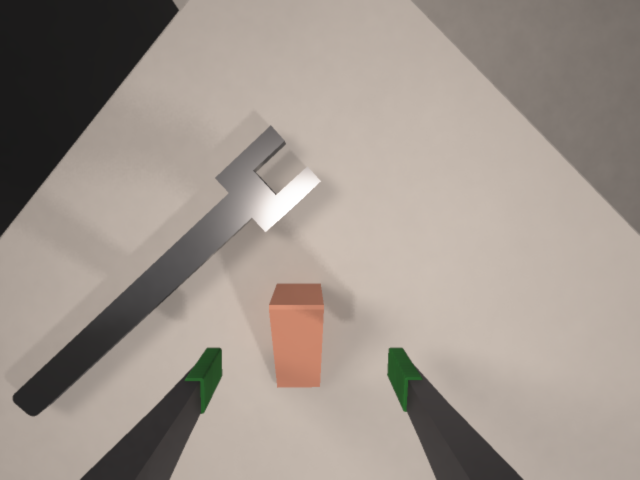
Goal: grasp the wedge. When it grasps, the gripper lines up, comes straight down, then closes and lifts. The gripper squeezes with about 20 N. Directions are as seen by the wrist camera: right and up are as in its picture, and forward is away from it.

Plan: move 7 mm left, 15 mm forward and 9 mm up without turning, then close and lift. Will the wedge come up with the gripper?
Yes.

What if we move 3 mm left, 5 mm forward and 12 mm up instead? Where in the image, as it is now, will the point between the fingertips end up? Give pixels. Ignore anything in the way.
(301, 334)

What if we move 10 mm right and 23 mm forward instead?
(324, 346)

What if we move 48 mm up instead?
(305, 263)
